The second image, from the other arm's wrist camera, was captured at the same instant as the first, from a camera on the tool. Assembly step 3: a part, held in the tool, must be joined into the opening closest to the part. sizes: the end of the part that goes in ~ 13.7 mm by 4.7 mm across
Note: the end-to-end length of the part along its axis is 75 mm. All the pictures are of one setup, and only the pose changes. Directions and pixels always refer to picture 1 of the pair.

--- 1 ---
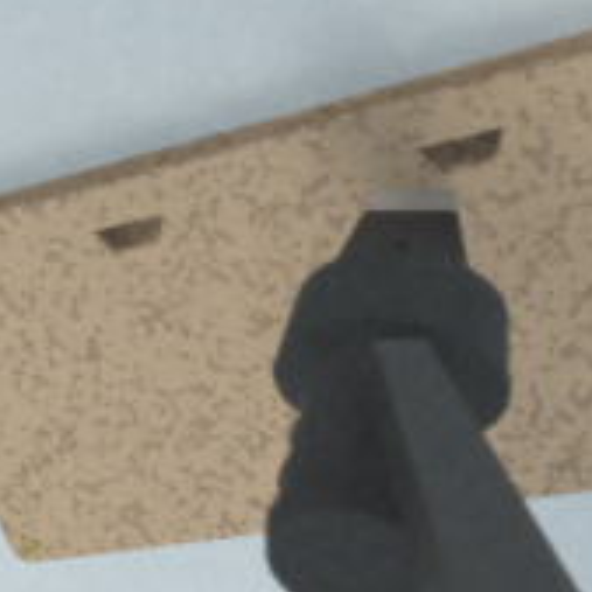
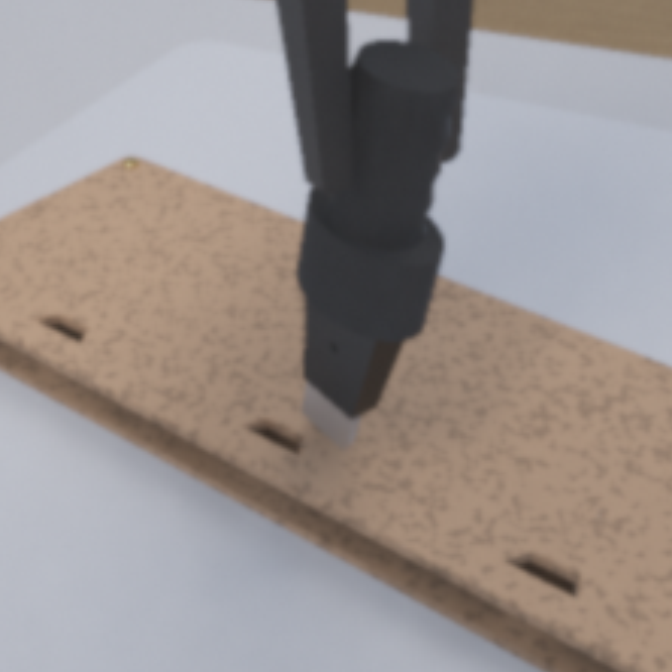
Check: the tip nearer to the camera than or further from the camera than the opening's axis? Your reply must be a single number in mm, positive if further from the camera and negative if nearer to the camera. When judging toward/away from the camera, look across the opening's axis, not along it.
6

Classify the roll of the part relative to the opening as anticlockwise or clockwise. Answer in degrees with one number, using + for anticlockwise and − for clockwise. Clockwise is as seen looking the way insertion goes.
-11

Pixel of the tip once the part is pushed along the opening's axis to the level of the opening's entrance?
x=415, y=195

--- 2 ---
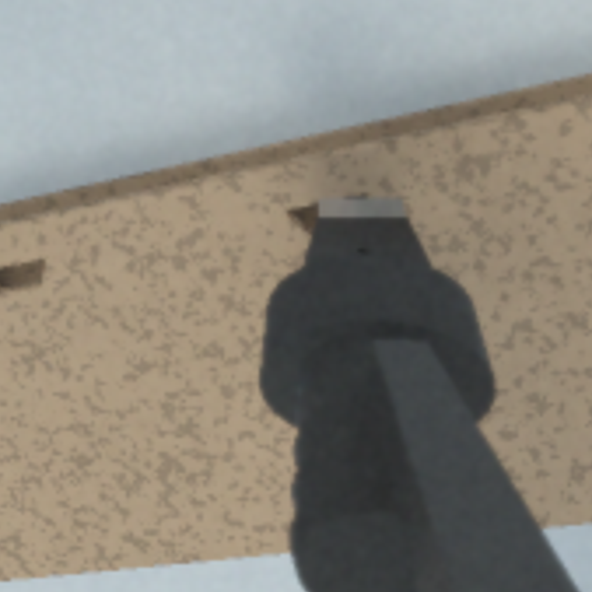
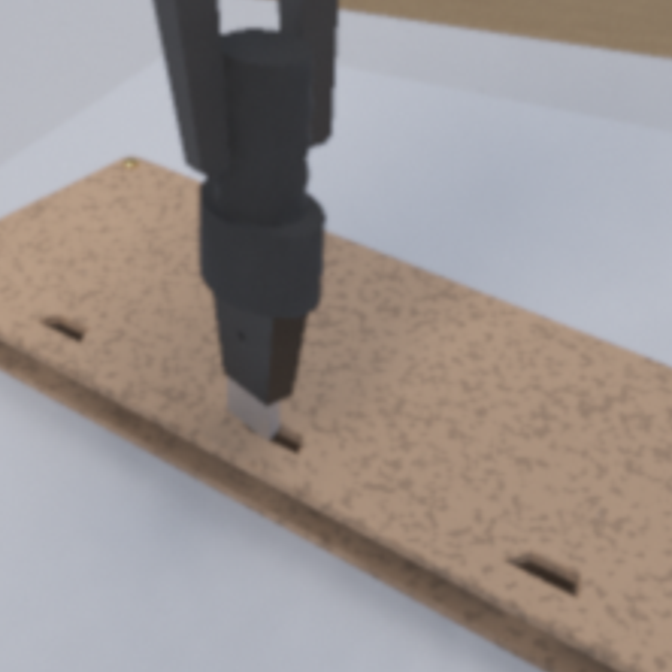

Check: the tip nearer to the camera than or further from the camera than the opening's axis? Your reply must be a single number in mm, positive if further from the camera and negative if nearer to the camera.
-1

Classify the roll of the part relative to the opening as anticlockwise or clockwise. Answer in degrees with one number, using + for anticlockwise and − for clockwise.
-13

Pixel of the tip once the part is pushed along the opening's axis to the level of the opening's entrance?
x=360, y=210

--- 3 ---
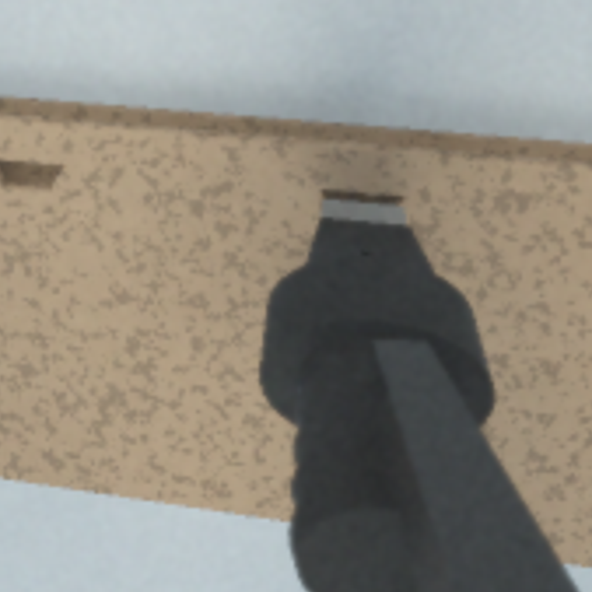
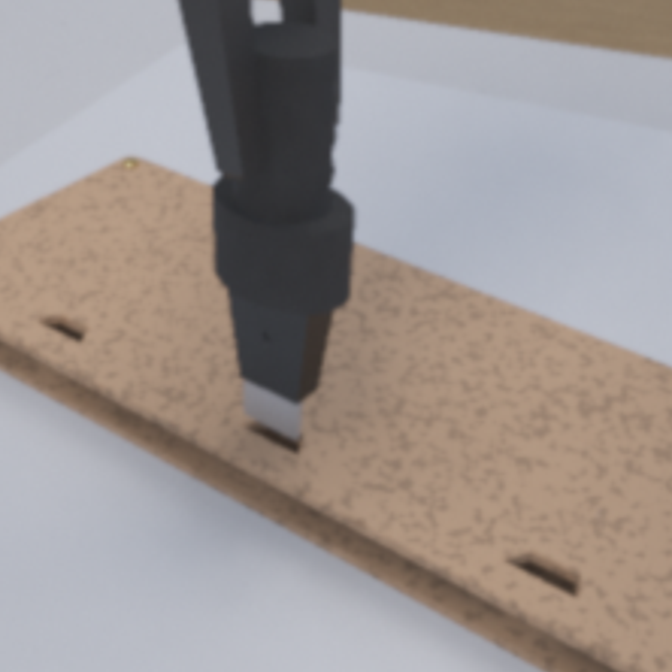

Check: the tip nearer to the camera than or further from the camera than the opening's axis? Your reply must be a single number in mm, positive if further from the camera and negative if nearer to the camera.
0

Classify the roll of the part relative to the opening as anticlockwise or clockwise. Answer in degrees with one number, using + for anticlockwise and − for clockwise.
0

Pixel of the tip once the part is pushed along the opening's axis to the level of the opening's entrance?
x=360, y=207
